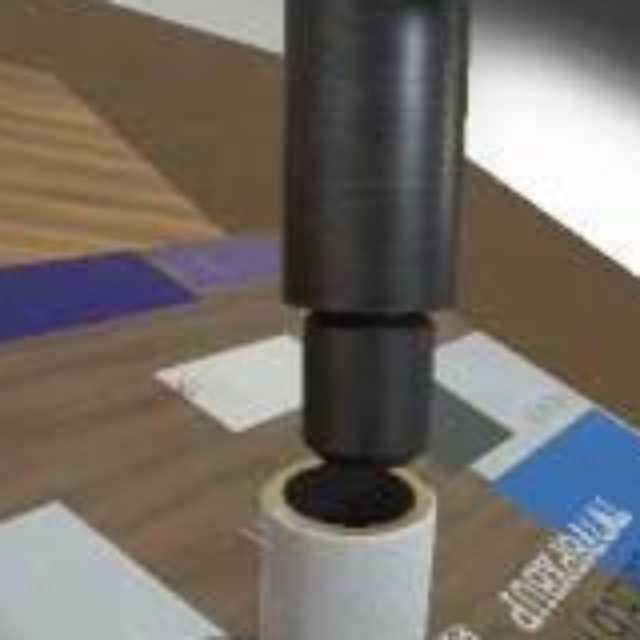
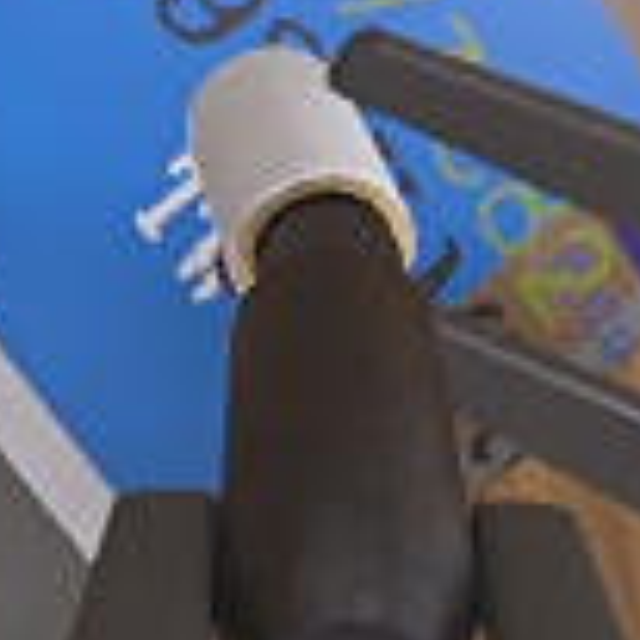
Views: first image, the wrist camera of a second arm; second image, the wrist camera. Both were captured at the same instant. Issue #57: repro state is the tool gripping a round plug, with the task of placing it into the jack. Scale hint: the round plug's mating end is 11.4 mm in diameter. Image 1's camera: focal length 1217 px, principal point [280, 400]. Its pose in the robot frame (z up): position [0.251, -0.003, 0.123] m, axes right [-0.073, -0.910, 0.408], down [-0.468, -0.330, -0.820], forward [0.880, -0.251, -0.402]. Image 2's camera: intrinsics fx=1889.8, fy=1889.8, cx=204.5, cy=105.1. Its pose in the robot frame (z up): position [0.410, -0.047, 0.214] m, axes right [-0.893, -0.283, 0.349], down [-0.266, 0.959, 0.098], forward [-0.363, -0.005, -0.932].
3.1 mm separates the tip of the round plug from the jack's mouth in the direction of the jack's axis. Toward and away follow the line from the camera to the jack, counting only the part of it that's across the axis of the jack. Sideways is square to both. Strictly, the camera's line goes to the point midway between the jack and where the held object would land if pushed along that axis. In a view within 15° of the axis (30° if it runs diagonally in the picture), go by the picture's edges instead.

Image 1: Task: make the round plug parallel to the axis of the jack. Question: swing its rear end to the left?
No

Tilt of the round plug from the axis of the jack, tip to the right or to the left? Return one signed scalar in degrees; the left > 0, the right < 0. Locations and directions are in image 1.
-2

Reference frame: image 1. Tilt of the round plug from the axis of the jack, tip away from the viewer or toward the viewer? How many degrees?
12° toward

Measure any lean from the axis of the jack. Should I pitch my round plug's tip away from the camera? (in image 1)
Yes.

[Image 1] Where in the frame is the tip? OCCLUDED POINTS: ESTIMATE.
[365, 459]

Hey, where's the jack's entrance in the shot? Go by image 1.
[349, 494]

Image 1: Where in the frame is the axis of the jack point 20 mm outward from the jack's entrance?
[360, 279]

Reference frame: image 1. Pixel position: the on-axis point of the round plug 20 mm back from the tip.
[371, 231]

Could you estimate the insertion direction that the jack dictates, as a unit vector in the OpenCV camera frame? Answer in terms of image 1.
[-0.02, 0.91, 0.41]

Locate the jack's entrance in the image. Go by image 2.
[323, 254]

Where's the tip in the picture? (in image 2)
[331, 257]

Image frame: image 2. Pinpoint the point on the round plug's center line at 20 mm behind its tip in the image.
[336, 382]

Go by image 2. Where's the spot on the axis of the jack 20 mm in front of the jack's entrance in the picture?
[381, 395]

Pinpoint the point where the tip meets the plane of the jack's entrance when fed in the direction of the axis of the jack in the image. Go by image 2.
[322, 238]

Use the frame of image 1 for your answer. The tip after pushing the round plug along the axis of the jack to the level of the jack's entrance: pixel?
[363, 490]
